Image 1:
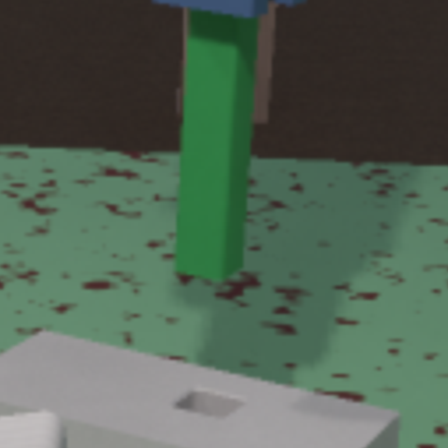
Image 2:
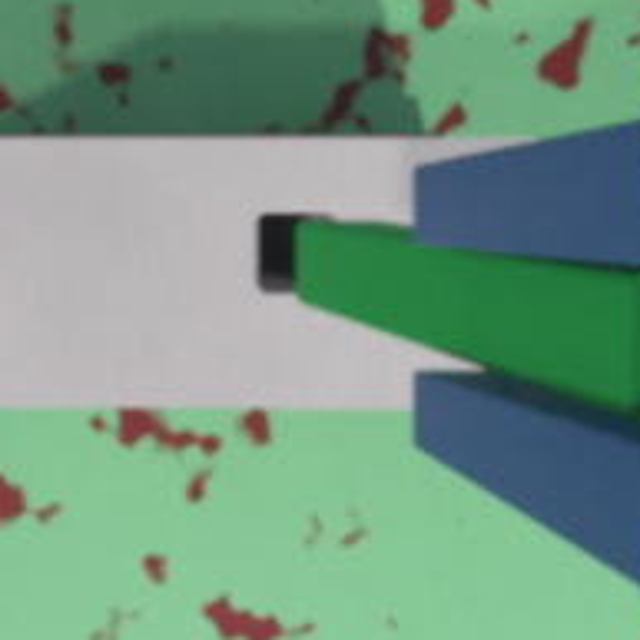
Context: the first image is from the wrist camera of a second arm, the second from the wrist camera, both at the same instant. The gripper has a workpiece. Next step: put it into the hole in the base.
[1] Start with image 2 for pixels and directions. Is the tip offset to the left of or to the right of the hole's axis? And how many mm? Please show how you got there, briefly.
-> Tip at (338, 262), hole at (298, 251)
Gap along the axis ≈ 23.1 mm
Pushed straight in, it lands at (283, 252)
Its miss has a component of 14.7 px to the left
Scale that way ≈ 8.16 px/mm
Offset = 14.7 / 8.16 = 1.8 mm
So: Left, 1.8 mm
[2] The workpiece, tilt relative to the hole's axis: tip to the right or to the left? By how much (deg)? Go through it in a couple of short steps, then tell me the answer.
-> Tip at (338, 262)
50 mm back along its center line: (534, 308)
If it were straight, that would be at (534, 298)
The difference has a component of 0.7 px to the left
At about 13.35 px/mm, that's 0.7 / 13.35 = 0.1 mm
Its rear end leans asin(0.1 / 50) = 0° that way
So: 0°
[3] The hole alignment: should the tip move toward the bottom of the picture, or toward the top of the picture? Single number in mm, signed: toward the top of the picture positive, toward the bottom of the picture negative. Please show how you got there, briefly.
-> Tip at (338, 262), hole at (298, 251)
Gap along the axis ≈ 23.1 mm
Pushed straight in, it lands at (283, 252)
Its miss has a component of 0.2 px toward the bottom of the picture
Scale that way ≈ 8.12 px/mm
Offset = 0.2 / 8.12 = 0.0 mm
So: 0.0
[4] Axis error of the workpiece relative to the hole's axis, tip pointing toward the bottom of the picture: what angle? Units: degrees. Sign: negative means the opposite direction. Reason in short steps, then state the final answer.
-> Tip at (338, 262)
50 mm back along its center line: (534, 308)
If it were straight, that would be at (534, 298)
The difference has a component of 9.3 px toward the bottom of the picture
At about 13.27 px/mm, that's 9.3 / 13.27 = 0.7 mm
Its rear end leans asin(0.7 / 50) = 1° that way, so its tip points toward the top of the picture
So: -1
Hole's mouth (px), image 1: (209, 402)
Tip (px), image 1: (208, 268)
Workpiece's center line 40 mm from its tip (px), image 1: (223, 34)
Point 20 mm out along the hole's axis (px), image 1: (217, 288)
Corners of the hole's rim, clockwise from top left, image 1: (170, 405), (195, 386), (247, 399), (222, 417)
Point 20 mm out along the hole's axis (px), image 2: (346, 260)
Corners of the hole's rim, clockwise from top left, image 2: (258, 212), (338, 212), (337, 291), (258, 291)
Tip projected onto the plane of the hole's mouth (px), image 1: (199, 399)
